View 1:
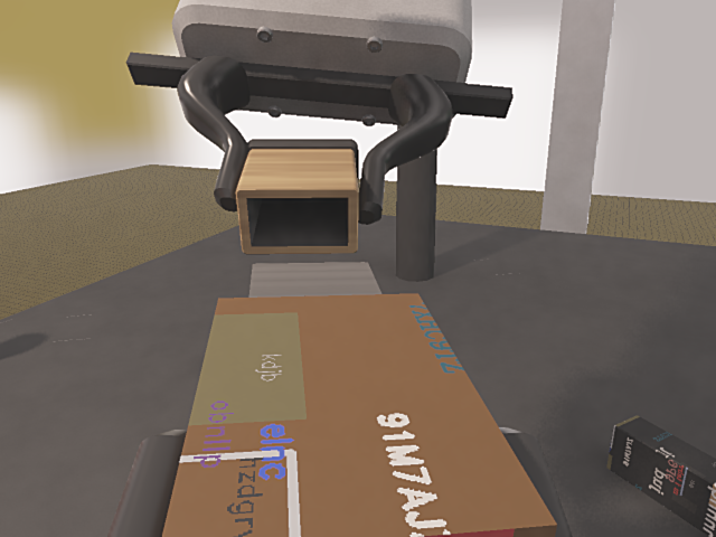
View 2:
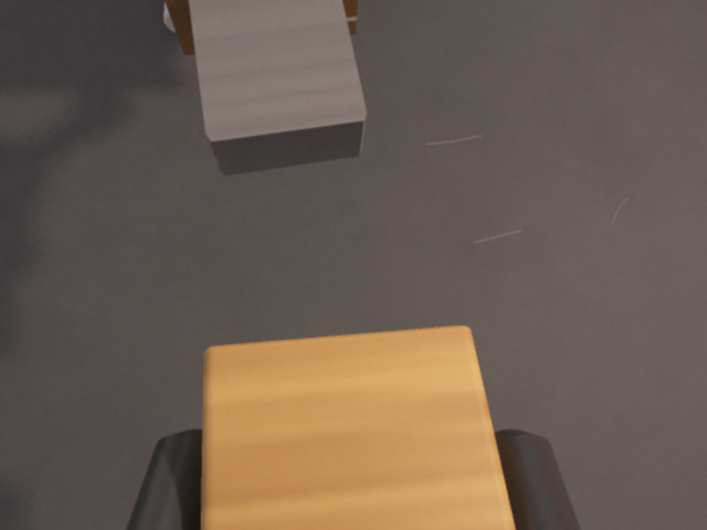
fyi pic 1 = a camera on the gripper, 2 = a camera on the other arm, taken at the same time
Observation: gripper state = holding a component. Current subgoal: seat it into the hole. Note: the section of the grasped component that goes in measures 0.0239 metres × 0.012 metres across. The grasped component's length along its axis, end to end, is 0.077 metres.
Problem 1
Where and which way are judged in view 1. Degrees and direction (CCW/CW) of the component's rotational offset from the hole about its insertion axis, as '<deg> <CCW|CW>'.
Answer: 2 CW
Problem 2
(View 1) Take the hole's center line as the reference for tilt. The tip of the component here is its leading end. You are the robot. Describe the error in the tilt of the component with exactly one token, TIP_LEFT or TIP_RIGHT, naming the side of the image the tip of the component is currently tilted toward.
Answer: TIP_LEFT
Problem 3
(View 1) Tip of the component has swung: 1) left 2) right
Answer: 1
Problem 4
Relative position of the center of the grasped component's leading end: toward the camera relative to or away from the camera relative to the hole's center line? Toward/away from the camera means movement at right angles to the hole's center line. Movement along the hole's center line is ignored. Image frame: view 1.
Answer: toward
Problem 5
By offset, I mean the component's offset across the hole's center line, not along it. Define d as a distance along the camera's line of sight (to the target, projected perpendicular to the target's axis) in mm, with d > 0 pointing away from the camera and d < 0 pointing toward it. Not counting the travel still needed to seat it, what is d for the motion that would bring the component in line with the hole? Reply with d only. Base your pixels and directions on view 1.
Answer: 2.6
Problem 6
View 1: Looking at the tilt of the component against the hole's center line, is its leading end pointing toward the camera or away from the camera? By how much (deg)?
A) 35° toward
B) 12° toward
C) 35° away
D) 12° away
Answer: D
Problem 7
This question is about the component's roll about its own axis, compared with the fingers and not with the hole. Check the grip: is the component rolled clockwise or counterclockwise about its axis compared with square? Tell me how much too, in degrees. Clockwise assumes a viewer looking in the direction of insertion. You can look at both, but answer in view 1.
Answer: clockwise, 1°
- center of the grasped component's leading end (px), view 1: (310, 287)
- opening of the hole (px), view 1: (298, 222)
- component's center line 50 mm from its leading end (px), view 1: (332, 433)
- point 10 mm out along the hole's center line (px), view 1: (297, 241)
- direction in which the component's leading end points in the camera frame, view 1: [-0.14, -0.35, 0.93]
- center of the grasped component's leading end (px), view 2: (290, 149)
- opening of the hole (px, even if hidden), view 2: (337, 361)
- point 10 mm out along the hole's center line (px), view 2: (330, 293)
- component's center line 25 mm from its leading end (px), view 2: (268, 18)
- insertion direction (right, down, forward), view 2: [0.11, 0.88, -0.46]
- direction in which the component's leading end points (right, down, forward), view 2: [0.18, 0.94, -0.27]
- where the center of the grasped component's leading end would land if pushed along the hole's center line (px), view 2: (306, 358)
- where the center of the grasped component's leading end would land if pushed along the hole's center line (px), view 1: (314, 215)
